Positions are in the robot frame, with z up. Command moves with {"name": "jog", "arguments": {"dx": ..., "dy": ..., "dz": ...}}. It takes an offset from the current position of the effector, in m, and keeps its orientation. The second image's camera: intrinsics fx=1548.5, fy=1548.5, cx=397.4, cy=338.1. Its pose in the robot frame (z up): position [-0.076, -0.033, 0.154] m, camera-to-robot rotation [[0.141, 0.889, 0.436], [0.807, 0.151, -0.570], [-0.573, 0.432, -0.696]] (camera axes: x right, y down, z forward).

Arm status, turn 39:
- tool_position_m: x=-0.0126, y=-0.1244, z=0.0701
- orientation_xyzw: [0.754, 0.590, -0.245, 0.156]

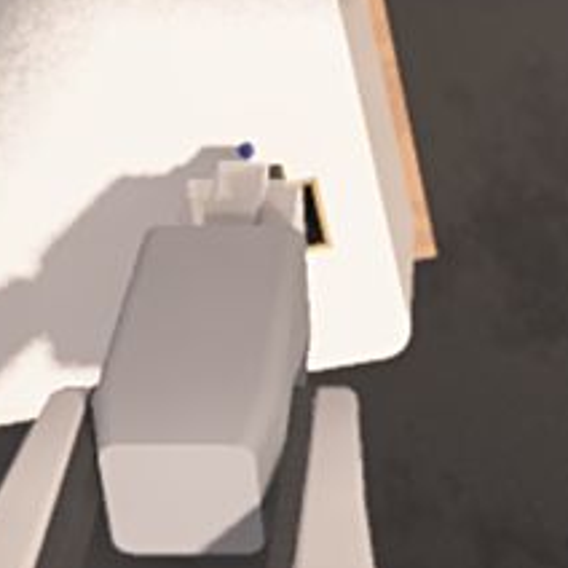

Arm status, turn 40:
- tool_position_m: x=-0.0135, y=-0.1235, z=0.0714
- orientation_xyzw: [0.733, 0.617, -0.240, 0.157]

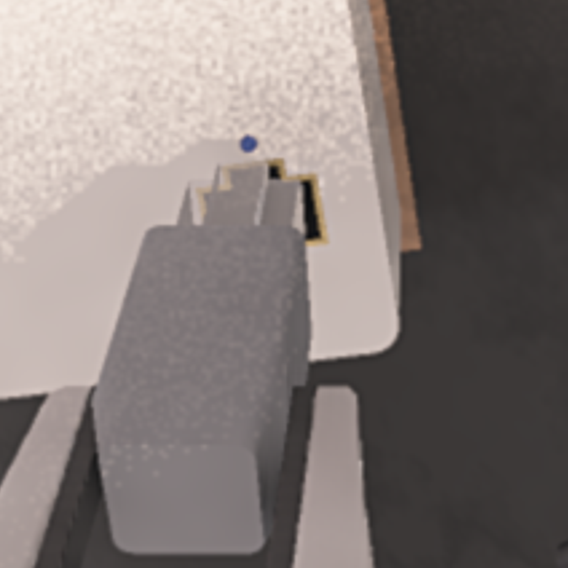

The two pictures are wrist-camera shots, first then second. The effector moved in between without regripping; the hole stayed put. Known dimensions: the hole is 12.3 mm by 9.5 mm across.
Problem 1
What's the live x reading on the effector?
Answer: -0.0135
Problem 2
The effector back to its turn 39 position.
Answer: {"name": "jog", "arguments": {"dx": 0.0009, "dy": -0.0009, "dz": -0.0013}}
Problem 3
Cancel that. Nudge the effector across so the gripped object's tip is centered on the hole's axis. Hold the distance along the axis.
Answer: {"name": "jog", "arguments": {"dx": 0.0050, "dy": -0.0001, "dz": 0.0000}}
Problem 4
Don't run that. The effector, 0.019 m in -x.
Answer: {"name": "jog", "arguments": {"dx": -0.0190, "dy": 0.0000, "dz": 0.0000}}
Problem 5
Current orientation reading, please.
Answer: [0.733, 0.617, -0.240, 0.157]
